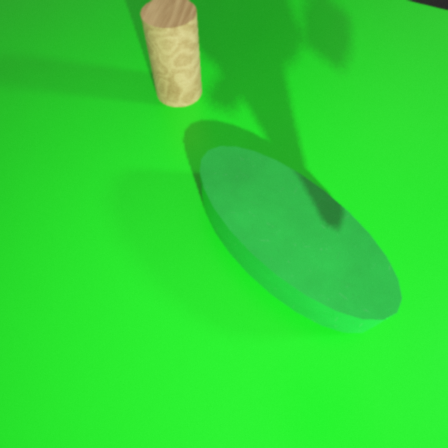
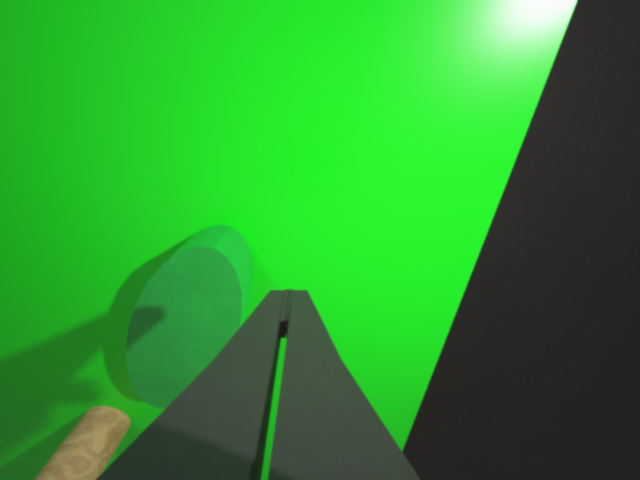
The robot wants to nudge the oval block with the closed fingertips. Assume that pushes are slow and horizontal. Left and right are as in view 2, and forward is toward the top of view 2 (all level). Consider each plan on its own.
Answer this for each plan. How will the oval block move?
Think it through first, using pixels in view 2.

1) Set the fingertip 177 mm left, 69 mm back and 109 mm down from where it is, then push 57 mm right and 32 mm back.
Center of mass: [191, 324]
Path: [103, 286] to [176, 313]
The line of the push goes through the center of mass.
That leaves almost no lever to turn it.
Answer: It slides along with almost no turn.

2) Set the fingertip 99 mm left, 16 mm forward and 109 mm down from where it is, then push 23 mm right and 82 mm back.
Center of mass: [191, 324]
Path: [169, 192] to [217, 282]
Looking along the push, its line passes 39 mm left of the center of mass.
Pushing on the left turns it clockwise.
Answer: It slides, and turns clockwise by about 15° (seen from above).

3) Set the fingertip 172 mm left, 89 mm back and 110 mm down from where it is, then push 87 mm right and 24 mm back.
Center of mass: [191, 324]
Path: [119, 303] to [217, 322]
The line of the push goes through the center of mass.
That leaves almost no lever to turn it.
Answer: It slides along with almost no turn.
